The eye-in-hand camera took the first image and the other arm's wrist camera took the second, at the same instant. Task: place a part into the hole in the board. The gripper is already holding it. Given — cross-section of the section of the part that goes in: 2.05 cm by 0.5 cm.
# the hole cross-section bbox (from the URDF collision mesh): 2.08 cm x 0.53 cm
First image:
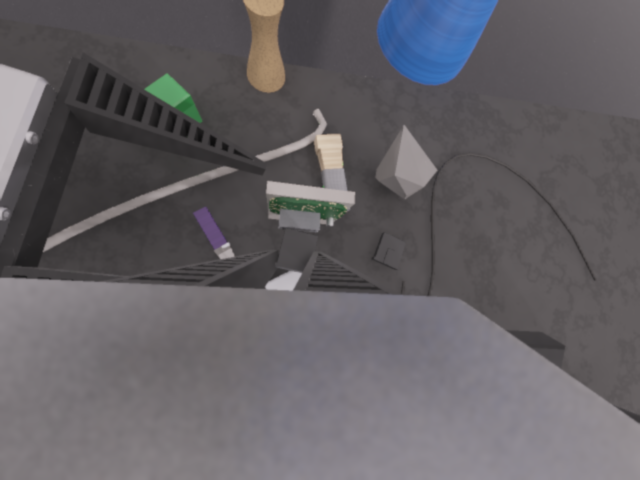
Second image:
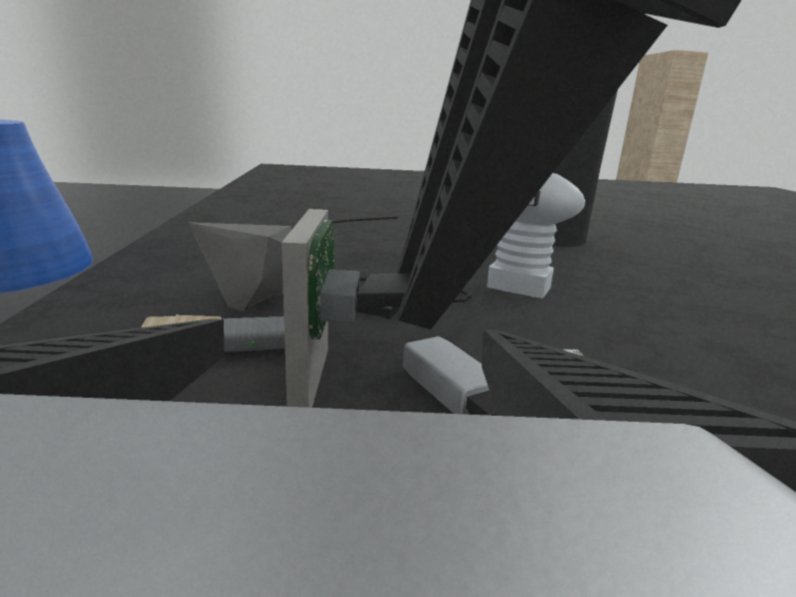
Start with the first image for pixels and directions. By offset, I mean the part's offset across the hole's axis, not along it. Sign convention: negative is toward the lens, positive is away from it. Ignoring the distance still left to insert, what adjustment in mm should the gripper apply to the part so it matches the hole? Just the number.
1

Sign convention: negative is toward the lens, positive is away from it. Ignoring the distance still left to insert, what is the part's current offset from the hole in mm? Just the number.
-1

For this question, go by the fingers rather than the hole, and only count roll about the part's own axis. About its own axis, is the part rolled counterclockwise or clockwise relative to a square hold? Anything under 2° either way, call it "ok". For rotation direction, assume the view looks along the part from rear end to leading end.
Clockwise

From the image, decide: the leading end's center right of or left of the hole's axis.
Right

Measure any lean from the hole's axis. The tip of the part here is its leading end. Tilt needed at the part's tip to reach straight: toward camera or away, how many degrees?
Toward, 8°

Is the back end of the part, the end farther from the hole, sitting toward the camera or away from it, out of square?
Toward the camera
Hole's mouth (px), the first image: (298, 229)
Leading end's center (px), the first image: (301, 232)
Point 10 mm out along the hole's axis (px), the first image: (297, 245)
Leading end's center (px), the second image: (364, 290)
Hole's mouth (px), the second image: (357, 295)
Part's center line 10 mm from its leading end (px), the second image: (393, 289)
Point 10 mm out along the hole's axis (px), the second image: (387, 296)
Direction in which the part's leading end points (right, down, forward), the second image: [-0.99, 0.01, 0.16]
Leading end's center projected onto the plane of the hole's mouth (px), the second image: (357, 289)
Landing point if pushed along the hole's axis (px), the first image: (301, 229)

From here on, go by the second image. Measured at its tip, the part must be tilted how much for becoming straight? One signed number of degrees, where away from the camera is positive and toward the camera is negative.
-11°

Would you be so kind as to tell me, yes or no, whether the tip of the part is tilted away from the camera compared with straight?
Yes
